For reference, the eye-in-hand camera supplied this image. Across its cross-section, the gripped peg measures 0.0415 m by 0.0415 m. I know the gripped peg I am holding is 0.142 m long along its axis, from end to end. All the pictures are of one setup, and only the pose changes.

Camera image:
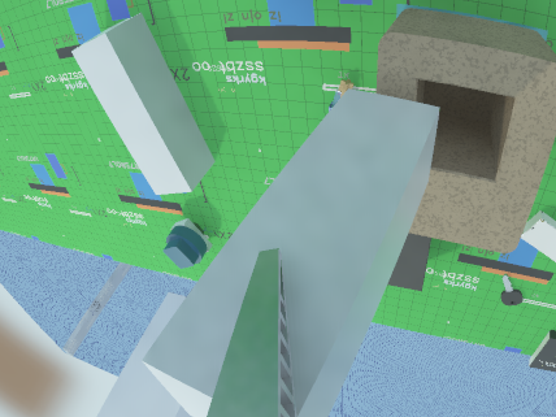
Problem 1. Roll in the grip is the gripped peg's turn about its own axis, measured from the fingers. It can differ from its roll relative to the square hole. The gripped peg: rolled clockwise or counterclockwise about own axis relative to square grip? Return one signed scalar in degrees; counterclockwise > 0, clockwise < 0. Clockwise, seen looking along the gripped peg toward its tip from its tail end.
-9
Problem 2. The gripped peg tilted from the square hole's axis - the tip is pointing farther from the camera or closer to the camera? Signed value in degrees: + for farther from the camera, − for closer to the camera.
-7
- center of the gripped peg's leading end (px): (390, 136)
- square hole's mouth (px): (459, 132)
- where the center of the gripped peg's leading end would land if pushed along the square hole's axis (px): (392, 130)

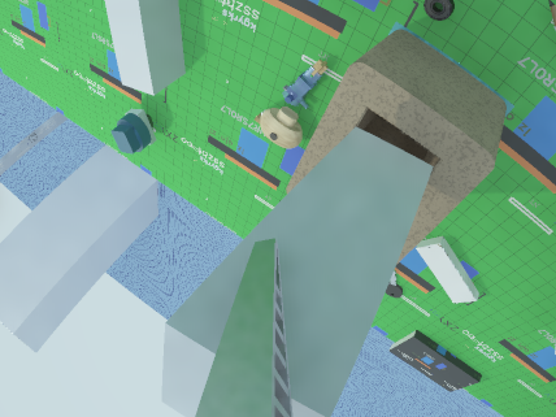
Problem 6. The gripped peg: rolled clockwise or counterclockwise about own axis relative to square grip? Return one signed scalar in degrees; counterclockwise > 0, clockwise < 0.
-26
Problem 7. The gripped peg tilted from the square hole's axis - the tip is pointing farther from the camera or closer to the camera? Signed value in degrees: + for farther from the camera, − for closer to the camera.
11
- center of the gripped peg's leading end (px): (378, 180)
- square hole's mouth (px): (383, 162)
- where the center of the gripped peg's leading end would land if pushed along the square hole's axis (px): (388, 164)

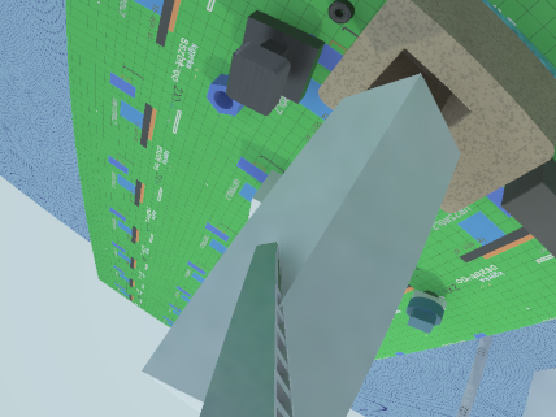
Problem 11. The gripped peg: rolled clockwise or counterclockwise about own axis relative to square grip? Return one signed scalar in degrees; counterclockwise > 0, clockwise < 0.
22
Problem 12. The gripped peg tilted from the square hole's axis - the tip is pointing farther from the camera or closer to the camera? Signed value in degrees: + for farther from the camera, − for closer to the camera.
-1
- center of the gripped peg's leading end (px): (401, 124)
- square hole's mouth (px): (411, 104)
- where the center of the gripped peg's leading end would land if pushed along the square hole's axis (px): (422, 94)
